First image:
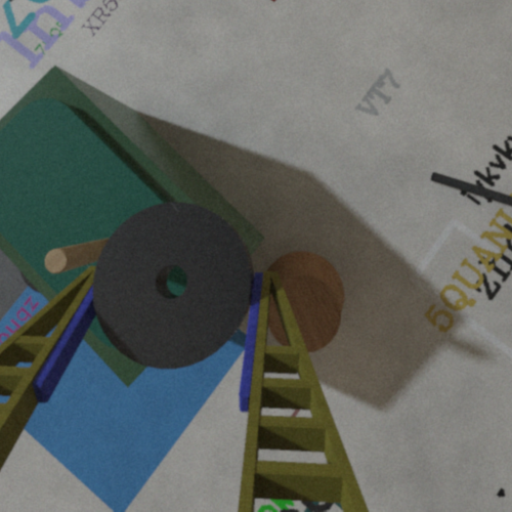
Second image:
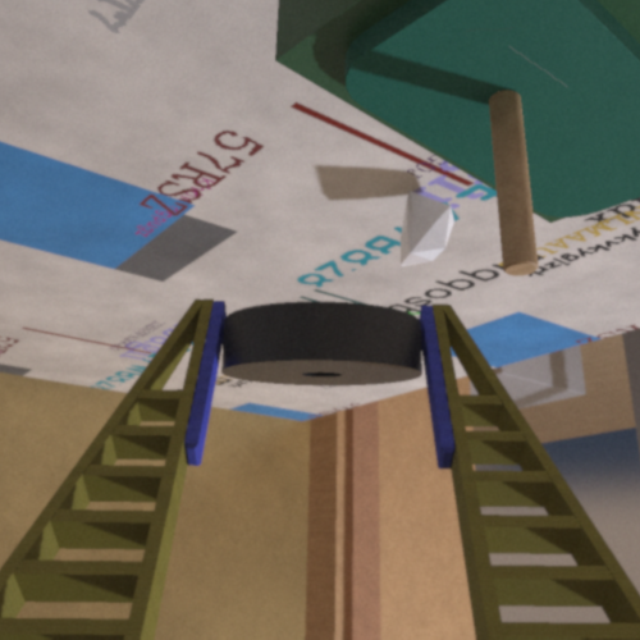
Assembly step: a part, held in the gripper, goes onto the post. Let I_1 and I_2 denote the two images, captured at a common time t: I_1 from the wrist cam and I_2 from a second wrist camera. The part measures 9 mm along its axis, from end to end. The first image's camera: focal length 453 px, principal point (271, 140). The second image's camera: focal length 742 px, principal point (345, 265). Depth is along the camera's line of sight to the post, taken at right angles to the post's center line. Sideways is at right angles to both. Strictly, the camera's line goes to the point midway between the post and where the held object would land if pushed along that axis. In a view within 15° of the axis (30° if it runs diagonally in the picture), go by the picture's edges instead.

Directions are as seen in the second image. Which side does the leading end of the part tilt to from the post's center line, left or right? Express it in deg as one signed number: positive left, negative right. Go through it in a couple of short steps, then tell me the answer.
Leading end at (322, 322)
10 mm back along its center line: (321, 380)
If it were straight, that would be at (321, 378)
The difference has a component of 0.9 px left
At about 5.82 px/mm, that's 0.9 / 5.82 = 0.2 mm
Its back end leans asin(0.2 / 10) = 1° that way, so its leading end points right
=> -1
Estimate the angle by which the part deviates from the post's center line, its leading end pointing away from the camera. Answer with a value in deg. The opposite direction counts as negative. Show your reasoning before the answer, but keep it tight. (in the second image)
If it were straight, the part would be seen about 71° from end-on
It's seen about 79° from end-on
Its back end leans 79 - 71 = 8° away from the camera, so its leading end points towards the camera
=> -8
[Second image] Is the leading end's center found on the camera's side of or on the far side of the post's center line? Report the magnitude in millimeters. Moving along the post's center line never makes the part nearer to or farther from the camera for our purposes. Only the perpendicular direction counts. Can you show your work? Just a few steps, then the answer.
The second image: leading end at (322, 322), post at (520, 270)
The first image: leading end at (181, 280), post at (56, 261)
Let g be the gap along the axis, d the offset away from the second image's camera, and s the offset to the right in the second image
s ≈ -35.7 mm
In the second image it looks 6.1 mm out along the axis: 0.92 g + 0.38 d + 0.05 s = 6.1
In the first image it looks 11.6 mm across the axis (down is positive): -0.99 d - 0.13 s = 11.6
Solving: g = 11.5 mm, d = -7.0 mm
=> camera's side, 7.0 mm
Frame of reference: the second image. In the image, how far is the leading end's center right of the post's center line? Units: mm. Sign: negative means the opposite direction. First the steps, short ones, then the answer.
Leading end at (322, 322), post at (520, 270)
Gap along the axis ≈ 11.5 mm
Pushed straight on, it lands at (324, 262)
Its miss has a component of 196.2 px left
Scale that way ≈ 5.5 px/mm
Offset = 196.2 / 5.5 = 35.7 mm
=> -35.7
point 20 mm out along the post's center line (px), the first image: (8, 273)
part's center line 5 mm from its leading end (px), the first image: (176, 281)
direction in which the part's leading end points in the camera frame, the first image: [0.05, 0.27, 0.96]
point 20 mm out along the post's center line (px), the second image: (530, 375)
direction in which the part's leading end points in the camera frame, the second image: [0.01, -0.96, 0.27]
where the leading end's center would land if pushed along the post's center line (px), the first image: (192, 272)
